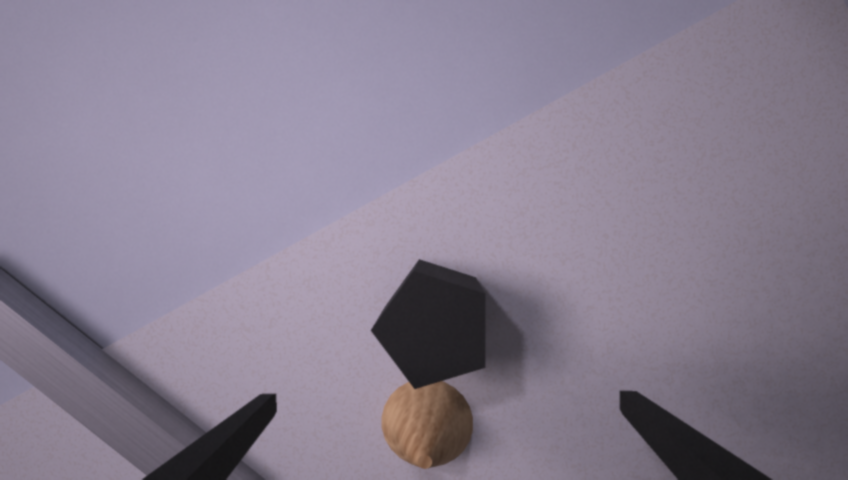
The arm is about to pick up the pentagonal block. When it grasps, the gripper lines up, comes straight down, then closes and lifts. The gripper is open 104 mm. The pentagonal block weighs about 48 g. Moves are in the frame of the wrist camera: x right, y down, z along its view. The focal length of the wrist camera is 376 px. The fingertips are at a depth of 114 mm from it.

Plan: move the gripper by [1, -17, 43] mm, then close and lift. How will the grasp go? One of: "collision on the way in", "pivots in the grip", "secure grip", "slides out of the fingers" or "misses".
secure grip

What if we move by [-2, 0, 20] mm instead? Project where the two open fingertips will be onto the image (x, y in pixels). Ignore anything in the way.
[293, 378] and [584, 375]

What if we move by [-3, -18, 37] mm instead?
[303, 319] and [561, 315]

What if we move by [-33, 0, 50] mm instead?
[247, 353] and [483, 350]

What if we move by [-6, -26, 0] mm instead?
[258, 316] and [600, 311]

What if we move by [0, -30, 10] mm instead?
[288, 299] and [603, 293]

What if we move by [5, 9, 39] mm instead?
[325, 381] and [580, 379]
